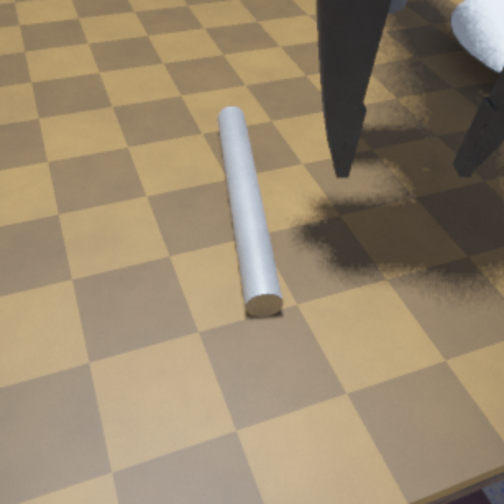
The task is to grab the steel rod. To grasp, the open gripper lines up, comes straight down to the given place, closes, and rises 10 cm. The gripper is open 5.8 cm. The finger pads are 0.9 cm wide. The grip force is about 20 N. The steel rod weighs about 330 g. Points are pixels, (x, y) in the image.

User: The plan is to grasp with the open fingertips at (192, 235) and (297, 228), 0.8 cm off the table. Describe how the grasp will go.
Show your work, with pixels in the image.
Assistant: Way in: clear.
The fingers overlap it by 1.1 cm from their tips.
Width at the pads: 1.8 cm
Once gripped, the pads press on it head-on.
Weight: about 330 g
Center of mass: (244, 195), 2.8 cm horizontally from the middle of where it's gripped
The pads can hold that.
Answer: It's held firmly, and lifts cleanly.
